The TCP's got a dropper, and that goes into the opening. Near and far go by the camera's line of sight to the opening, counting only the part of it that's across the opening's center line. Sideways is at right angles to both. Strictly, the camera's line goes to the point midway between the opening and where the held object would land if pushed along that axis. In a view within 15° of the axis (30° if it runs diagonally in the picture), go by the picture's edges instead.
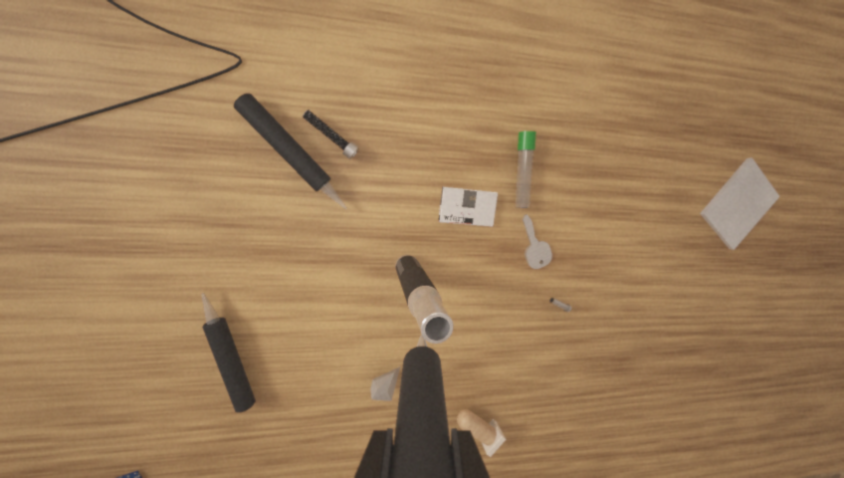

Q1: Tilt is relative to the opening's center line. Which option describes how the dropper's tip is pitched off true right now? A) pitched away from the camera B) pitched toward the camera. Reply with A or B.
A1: A
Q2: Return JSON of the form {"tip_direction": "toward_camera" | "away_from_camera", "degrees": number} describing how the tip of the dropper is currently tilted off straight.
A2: {"tip_direction": "away_from_camera", "degrees": 7}
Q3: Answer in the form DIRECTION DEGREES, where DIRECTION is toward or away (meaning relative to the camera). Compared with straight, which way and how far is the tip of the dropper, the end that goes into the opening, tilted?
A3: away 7
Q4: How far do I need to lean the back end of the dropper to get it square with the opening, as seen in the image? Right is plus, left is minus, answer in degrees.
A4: 8°
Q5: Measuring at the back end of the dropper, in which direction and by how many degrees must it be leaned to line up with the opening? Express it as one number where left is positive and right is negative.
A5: -8°
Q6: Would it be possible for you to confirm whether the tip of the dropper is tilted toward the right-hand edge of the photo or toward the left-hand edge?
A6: It is tilted toward the right-hand edge.
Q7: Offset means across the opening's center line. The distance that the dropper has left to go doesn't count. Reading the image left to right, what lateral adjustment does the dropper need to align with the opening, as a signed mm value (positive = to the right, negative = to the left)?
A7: +8.5 mm
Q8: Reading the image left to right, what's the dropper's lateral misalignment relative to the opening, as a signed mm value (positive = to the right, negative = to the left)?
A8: -8.5 mm
